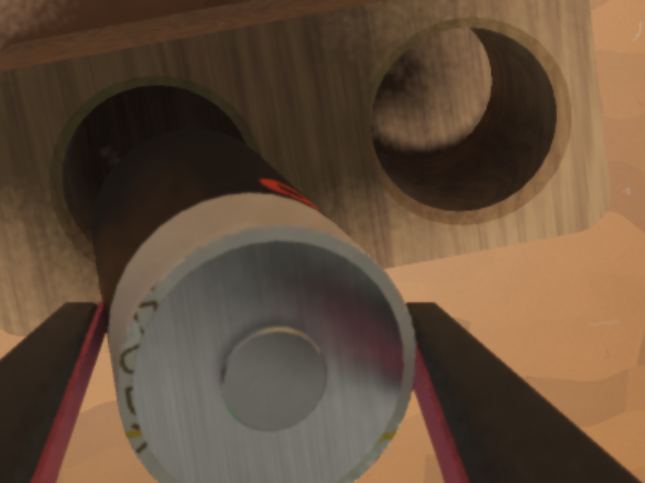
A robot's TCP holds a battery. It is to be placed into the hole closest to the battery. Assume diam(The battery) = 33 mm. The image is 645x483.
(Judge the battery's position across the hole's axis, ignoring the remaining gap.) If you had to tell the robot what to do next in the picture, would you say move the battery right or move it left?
I'd say move it left.
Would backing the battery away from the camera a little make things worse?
Yes
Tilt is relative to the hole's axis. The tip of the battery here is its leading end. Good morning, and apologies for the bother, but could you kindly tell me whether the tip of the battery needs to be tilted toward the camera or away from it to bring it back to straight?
Toward
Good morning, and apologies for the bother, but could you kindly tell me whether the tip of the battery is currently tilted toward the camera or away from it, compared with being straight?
Away
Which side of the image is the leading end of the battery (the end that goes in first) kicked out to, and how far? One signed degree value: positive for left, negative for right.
8.4°
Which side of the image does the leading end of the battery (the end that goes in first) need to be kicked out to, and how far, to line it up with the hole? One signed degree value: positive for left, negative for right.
-8.4°
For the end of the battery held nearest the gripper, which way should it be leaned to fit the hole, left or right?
left
